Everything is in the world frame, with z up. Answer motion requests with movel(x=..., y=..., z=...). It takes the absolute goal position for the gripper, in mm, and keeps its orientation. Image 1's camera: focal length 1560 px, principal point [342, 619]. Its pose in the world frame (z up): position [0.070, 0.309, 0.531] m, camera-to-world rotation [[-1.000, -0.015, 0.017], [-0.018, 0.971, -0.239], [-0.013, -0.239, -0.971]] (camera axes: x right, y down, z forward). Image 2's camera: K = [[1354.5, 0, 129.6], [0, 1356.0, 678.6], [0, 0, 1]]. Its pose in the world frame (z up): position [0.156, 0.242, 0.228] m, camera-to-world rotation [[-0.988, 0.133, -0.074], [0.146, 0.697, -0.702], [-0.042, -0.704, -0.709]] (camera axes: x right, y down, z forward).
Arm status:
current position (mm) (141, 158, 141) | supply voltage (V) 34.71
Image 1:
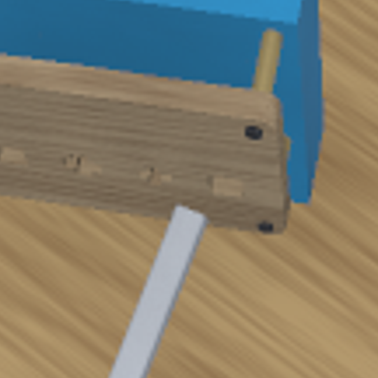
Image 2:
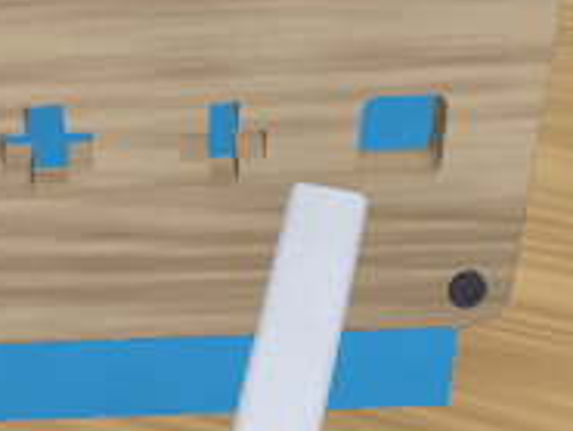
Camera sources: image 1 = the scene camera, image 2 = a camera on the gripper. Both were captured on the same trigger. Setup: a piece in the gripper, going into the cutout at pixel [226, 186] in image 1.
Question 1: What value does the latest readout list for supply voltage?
34.71 V
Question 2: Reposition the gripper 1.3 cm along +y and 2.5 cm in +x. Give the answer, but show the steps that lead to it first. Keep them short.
Now at (141, 158, 141)
Move by (25, 13, 0)
x: 141 + 25 = 166
y: 158 + 13 = 171
z: 141 + 0 = 141
=> movel(x=166, y=171, z=141)
